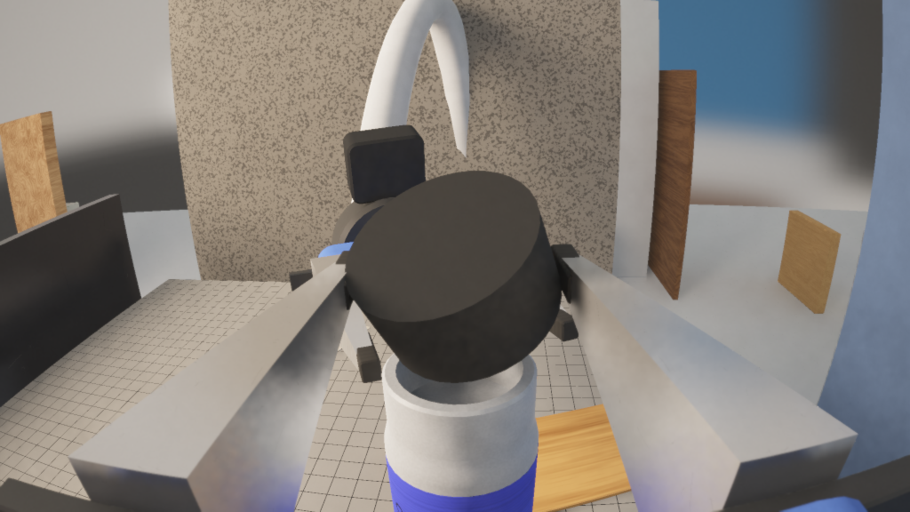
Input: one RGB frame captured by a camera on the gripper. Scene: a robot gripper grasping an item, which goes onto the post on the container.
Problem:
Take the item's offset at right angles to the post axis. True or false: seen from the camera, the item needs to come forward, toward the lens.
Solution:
True

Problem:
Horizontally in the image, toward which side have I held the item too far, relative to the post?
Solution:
The right.

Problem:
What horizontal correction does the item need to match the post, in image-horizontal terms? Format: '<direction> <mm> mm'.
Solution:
left 4.0 mm

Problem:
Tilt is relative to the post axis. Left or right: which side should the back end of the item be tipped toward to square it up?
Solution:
Right

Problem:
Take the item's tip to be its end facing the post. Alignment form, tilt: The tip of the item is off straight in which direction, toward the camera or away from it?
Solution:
The tip is off straight by 24° away from the camera.

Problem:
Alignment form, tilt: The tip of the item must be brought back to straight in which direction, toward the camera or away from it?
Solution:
The tip must be brought back 24° toward the camera.

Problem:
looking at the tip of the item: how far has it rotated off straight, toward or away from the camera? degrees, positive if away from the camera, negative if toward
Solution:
+24°
